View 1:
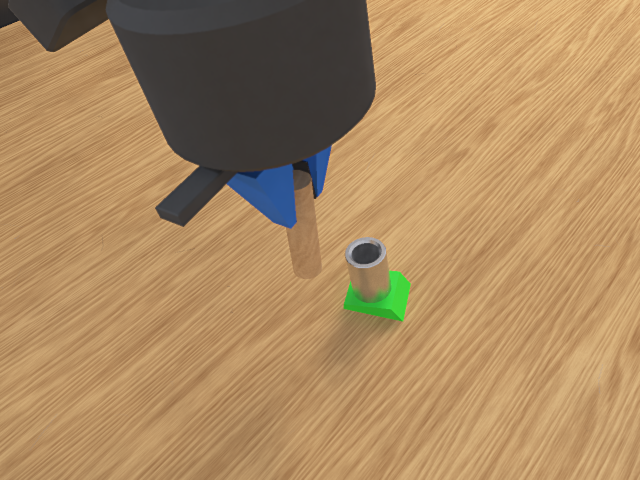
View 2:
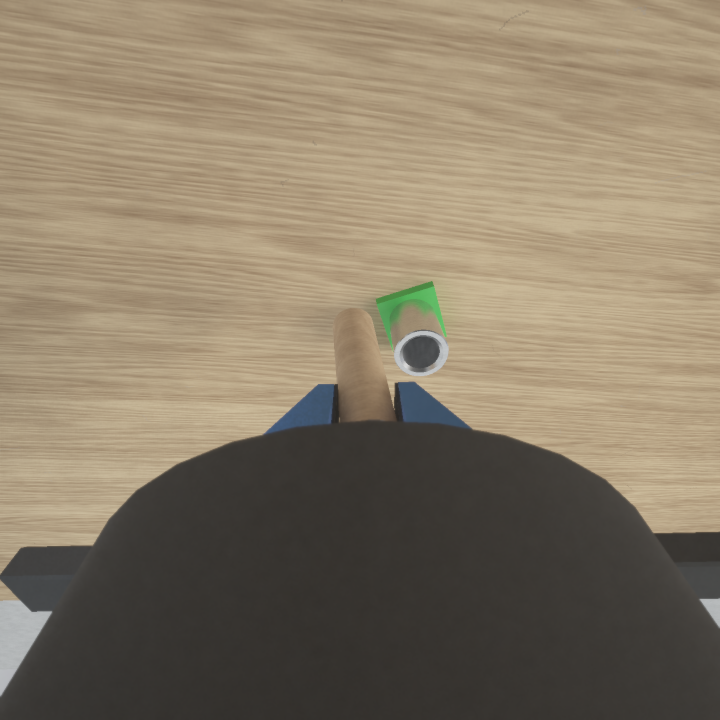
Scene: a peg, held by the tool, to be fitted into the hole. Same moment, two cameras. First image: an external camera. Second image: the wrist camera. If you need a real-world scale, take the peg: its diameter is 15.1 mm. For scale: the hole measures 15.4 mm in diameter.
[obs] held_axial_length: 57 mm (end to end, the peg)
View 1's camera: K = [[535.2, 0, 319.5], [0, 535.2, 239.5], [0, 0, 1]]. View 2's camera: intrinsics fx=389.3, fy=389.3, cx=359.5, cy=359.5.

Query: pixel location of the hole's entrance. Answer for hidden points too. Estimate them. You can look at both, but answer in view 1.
(365, 251)
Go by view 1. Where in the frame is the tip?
(307, 268)
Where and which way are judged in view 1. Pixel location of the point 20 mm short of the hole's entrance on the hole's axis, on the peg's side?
(360, 225)
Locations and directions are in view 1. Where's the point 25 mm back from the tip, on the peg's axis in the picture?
(302, 233)
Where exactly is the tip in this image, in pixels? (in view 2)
(352, 326)
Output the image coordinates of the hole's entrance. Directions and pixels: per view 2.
(421, 354)
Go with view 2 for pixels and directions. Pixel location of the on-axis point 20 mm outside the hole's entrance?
(429, 382)
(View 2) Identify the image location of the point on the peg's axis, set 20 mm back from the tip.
(357, 356)
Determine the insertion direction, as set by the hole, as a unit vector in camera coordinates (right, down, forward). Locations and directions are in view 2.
[0.00, -0.53, 0.85]
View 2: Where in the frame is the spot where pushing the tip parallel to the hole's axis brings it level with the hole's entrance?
(353, 317)
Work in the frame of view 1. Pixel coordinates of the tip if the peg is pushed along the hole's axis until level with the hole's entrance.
(310, 277)
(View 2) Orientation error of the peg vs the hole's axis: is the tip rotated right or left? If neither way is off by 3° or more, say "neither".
Left
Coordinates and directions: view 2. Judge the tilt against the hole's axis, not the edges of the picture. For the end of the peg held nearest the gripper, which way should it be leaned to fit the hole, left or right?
left
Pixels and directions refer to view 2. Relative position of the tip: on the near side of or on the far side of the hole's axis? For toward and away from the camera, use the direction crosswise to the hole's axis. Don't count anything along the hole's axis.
Near side
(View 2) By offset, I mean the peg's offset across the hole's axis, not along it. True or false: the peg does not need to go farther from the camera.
False
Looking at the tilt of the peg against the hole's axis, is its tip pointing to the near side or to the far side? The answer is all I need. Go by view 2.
Near side
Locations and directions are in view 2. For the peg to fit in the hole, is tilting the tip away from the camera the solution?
Yes
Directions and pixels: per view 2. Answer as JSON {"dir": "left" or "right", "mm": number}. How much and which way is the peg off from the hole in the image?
{"dir": "left", "mm": 25.0}
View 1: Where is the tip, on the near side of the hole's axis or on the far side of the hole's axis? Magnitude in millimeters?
8.6 mm to the near side
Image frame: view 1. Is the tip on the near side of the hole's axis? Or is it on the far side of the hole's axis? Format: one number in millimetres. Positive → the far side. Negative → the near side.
-8.6
